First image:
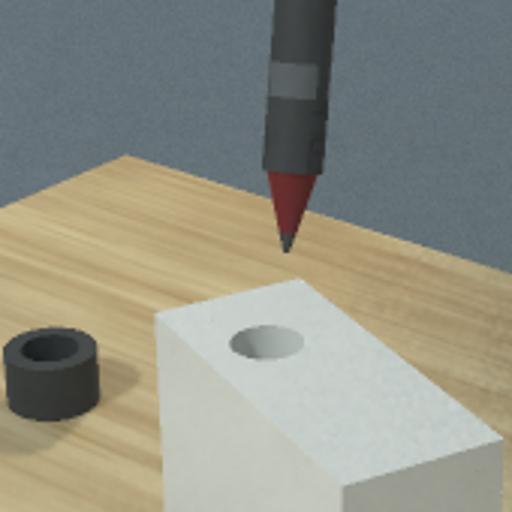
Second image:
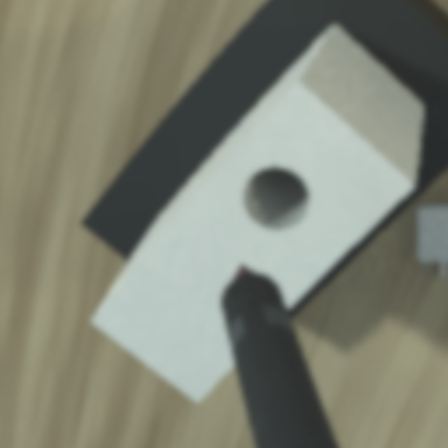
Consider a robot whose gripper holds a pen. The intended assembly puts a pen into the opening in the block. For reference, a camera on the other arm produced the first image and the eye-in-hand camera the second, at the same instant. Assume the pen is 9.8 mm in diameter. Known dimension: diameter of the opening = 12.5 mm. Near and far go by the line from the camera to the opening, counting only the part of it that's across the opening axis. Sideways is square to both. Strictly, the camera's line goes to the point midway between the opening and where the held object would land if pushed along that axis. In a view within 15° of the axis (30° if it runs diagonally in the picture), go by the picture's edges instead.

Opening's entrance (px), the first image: (267, 342)
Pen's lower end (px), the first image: (286, 252)
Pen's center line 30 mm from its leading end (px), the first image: (300, 63)
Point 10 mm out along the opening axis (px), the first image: (265, 287)
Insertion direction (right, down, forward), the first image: [0.01, 0.90, 0.44]
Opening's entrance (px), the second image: (276, 198)
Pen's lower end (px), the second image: (241, 266)
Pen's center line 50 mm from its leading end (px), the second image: (291, 433)
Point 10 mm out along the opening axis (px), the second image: (266, 220)
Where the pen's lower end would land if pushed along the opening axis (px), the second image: (261, 222)
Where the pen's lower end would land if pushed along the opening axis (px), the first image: (288, 354)
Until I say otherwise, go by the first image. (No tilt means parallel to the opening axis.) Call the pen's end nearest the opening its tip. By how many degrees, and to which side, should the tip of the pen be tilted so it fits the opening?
6° to the right
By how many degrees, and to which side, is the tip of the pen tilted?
6° to the left
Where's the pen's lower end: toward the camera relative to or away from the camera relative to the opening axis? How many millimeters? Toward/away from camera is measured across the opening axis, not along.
Toward, 4.5 mm
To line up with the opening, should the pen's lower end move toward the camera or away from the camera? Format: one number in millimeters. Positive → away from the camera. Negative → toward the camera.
4.5
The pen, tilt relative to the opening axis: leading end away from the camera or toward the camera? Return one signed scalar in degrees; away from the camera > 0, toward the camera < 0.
-17
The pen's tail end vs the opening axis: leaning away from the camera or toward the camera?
Away
